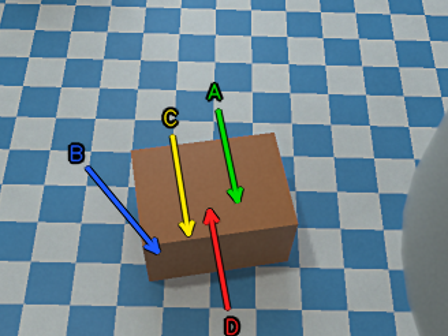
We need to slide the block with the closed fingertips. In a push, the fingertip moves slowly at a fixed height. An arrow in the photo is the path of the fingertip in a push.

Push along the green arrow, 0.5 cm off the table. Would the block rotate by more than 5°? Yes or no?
Yes

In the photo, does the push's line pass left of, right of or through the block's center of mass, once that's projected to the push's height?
Right of it

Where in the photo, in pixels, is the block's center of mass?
(211, 207)

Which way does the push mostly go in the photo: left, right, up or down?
down

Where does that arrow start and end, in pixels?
From (218, 110) to (237, 200)
